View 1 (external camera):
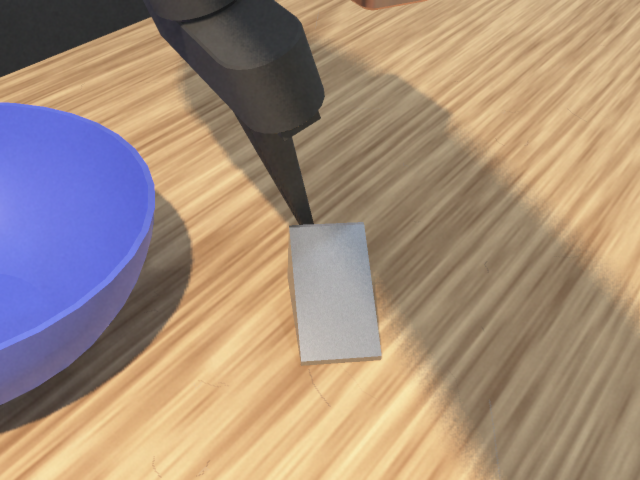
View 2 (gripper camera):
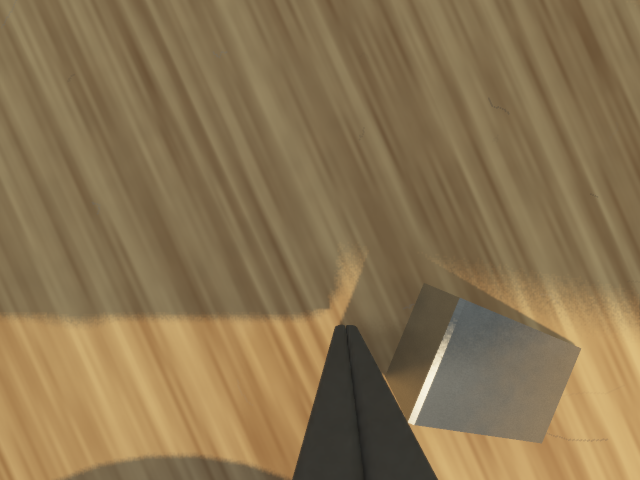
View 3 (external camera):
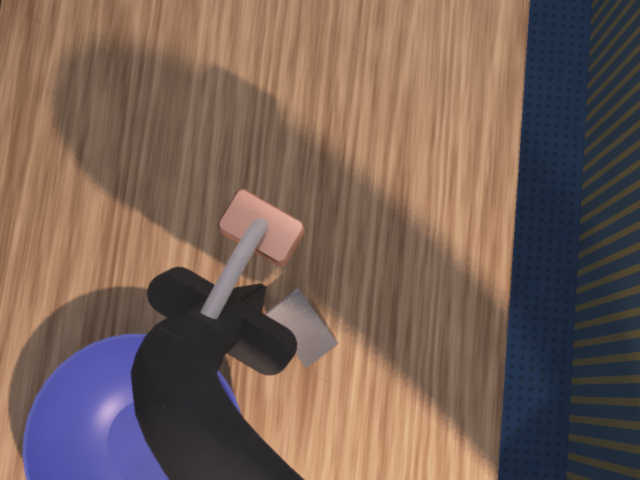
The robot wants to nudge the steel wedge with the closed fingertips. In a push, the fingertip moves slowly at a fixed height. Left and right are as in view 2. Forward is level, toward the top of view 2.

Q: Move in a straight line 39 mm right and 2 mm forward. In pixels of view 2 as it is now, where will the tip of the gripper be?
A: (457, 323)

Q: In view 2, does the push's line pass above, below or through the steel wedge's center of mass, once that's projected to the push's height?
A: Above it

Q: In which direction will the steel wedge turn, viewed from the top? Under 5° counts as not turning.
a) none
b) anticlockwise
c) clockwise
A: c

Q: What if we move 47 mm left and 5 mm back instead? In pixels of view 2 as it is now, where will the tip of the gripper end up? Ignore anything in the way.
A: (210, 345)
